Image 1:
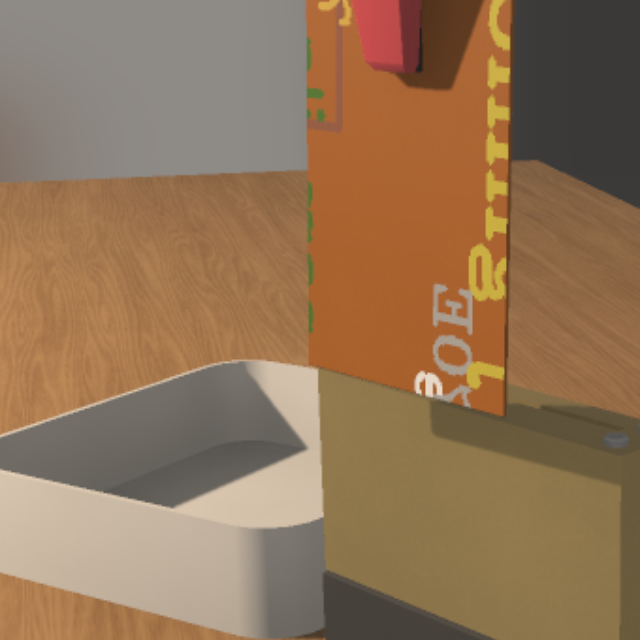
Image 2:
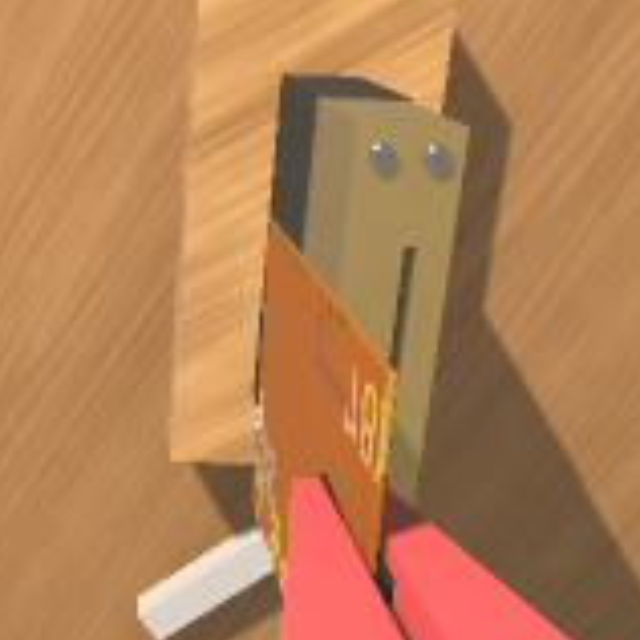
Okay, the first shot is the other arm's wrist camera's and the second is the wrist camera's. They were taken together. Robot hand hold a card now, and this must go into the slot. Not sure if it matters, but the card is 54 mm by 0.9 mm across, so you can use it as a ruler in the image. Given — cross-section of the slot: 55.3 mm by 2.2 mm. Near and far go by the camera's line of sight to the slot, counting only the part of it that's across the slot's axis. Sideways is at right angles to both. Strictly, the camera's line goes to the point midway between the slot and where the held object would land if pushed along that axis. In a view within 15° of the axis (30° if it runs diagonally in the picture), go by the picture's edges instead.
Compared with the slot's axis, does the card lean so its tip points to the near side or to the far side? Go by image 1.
Near side
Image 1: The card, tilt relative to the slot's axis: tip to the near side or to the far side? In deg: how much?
Near side, 2 degrees
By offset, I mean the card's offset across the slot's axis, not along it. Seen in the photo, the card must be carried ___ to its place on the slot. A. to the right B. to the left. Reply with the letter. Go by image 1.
A
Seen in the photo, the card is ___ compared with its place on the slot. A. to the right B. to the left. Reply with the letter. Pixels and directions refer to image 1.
B
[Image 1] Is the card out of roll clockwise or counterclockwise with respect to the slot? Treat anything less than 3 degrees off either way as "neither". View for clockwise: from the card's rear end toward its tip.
neither
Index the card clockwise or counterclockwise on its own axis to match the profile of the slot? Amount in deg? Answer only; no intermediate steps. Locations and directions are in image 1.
Clockwise, 2 degrees
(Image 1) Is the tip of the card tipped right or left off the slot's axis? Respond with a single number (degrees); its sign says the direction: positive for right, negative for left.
-2
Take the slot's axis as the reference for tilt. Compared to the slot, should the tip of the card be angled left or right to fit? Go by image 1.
Right.
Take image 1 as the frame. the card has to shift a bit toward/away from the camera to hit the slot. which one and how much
away, 13.2 mm
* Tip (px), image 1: (402, 389)
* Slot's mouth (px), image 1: (518, 401)
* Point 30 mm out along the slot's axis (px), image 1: (517, 255)
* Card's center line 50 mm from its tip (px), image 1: (403, 127)
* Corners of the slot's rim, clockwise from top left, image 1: (423, 376), (431, 374), (624, 427), (616, 430)
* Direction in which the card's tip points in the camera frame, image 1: [-0.03, 0.98, 0.21]
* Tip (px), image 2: (262, 368)
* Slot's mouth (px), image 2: (390, 391)
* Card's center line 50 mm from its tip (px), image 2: (313, 475)
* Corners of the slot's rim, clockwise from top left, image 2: (404, 248), (416, 248), (378, 522), (367, 521)
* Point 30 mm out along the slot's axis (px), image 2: (427, 450)
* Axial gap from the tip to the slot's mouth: 6.8 mm
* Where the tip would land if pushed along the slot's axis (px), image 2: (259, 356)
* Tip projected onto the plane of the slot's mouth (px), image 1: (403, 423)
